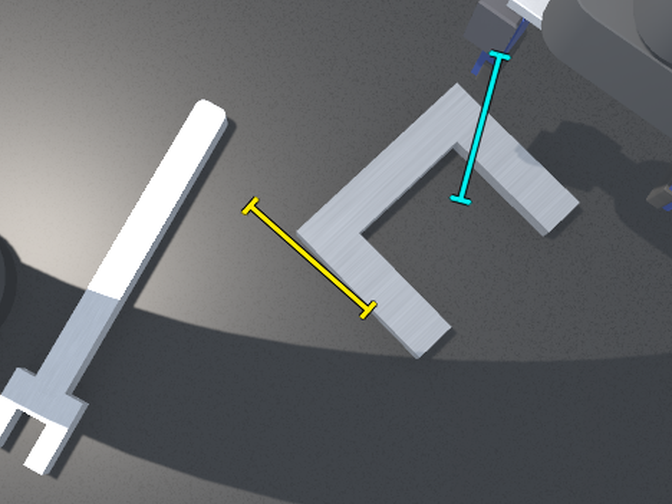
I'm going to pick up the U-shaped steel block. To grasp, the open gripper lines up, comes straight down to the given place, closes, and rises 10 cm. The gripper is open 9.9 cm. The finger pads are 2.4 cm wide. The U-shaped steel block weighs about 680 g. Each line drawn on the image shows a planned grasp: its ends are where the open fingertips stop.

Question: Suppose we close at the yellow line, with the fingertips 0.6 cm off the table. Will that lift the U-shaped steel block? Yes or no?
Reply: No
